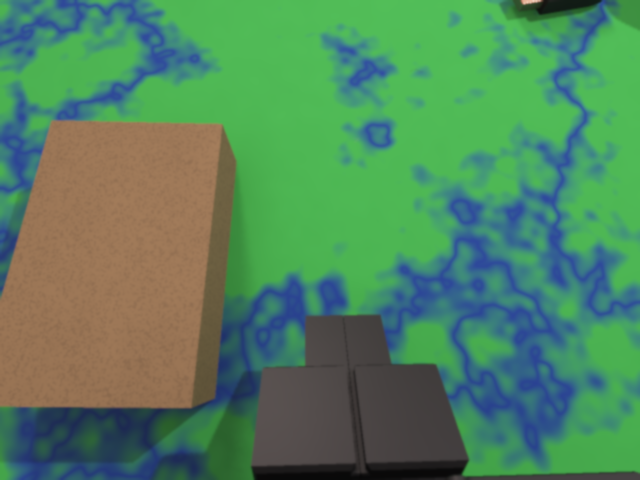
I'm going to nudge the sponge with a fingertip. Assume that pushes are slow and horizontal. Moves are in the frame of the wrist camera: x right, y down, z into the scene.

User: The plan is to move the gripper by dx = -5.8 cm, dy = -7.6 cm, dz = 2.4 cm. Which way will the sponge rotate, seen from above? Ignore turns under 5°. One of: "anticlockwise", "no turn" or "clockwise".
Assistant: anticlockwise

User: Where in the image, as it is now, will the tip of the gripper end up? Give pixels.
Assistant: (189, 121)

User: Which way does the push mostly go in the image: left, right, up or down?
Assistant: up

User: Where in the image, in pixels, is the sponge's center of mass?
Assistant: (132, 257)

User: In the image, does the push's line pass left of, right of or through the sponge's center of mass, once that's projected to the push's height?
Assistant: Right of it
